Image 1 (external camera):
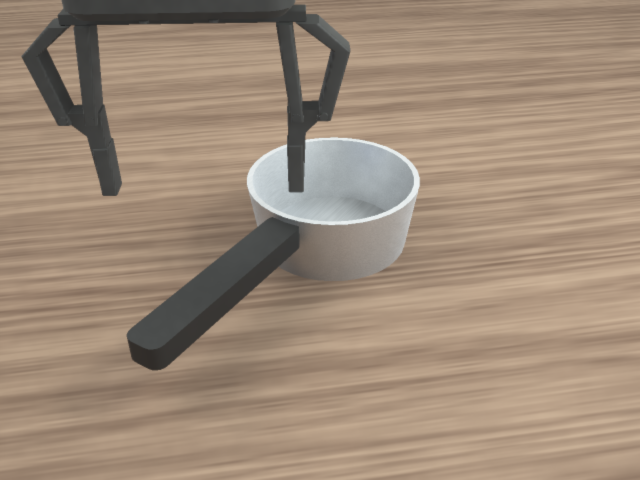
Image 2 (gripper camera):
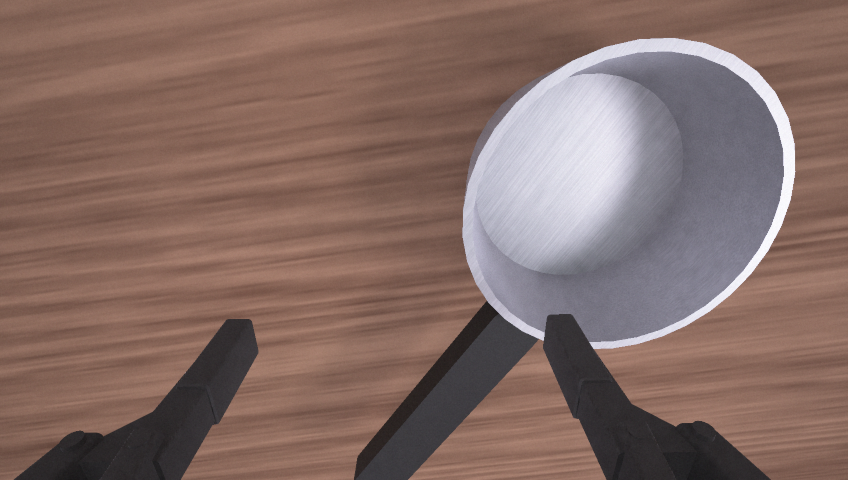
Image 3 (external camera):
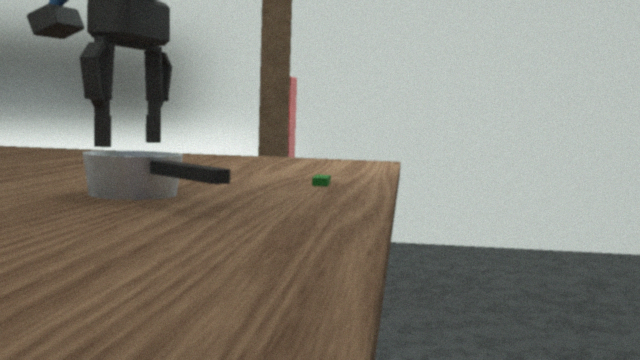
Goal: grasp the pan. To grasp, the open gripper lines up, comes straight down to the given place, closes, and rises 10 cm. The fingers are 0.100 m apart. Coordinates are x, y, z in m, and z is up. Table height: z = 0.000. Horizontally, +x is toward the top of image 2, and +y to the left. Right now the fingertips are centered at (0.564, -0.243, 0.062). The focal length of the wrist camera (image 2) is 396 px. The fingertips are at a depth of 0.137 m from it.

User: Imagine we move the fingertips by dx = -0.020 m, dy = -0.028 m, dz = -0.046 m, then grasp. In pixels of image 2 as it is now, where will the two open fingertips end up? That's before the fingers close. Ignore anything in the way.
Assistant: (358, 309) and (568, 306)

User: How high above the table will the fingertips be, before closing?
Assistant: 0.016 m

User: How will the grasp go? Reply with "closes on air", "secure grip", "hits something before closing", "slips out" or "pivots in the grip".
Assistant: hits something before closing
